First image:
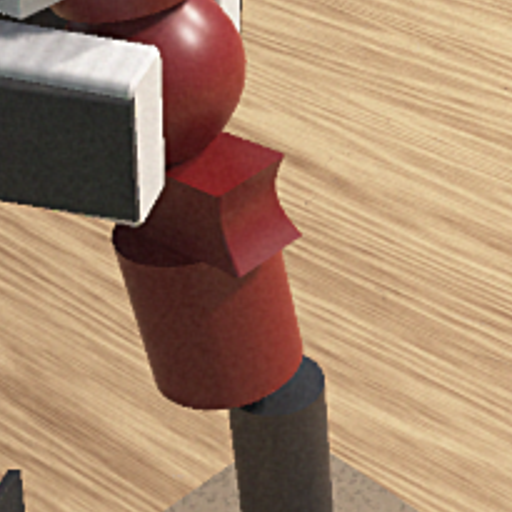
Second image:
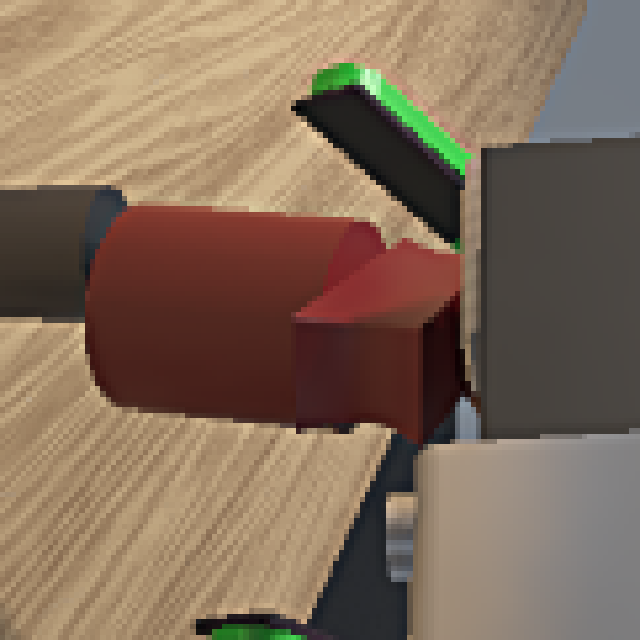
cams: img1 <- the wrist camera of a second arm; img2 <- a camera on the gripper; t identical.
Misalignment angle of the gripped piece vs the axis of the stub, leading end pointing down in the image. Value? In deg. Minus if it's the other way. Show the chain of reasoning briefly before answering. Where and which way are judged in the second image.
Leading end at (137, 305)
30 mm back along its center line: (441, 334)
If it were straight, that would be at (450, 307)
The difference has a component of 26.0 px down in the image
At about 10.97 px/mm, that's 26.0 / 10.97 = 2.4 mm
Its rear end leans asin(2.4 / 30) = 5° that way, so its leading end points up in the image
Answer: -5
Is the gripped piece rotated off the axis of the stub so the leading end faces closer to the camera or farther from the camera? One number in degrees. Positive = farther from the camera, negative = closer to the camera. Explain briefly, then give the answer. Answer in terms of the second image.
If it were straight, the gripped piece would be seen about 68° from end-on
It's seen about 62° from end-on
Its rear end leans 68 - 62 = 6° closer to the camera, so its leading end points farther from the camera
Answer: 6
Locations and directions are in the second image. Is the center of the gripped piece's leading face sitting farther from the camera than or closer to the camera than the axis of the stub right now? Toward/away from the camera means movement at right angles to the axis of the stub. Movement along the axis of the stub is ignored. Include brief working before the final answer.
The second image: leading end at (137, 305), stub at (111, 253)
The first image: leading end at (229, 362), stub at (275, 382)
Let g be the gap along the axis, d the offset away from the second image's camera, and s the offset downward in the second image
s ≈ 5.0 mm
In the second image it looks 2.3 mm out along the axis: 0.92 g + 0.39 d - 0.01 s = 2.3
In the first image it looks 3.1 mm out along the axis: 0.75 g - 0.6 d - 0.27 s = 3.1
Solving: g = 3.7 mm, d = -2.8 mm
Answer: Closer
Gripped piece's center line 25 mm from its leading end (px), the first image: (185, 199)
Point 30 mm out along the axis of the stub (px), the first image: (257, 191)
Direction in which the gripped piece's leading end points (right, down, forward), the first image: [0.15, 0.80, 0.58]
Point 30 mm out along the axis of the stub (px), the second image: (416, 253)
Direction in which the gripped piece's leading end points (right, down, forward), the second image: [-0.97, -0.08, 0.21]
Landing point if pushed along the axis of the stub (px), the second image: (99, 305)
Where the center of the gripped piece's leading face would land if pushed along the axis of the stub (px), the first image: (231, 384)
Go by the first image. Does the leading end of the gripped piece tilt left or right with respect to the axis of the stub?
Right
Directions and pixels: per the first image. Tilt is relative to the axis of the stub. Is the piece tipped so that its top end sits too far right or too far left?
left
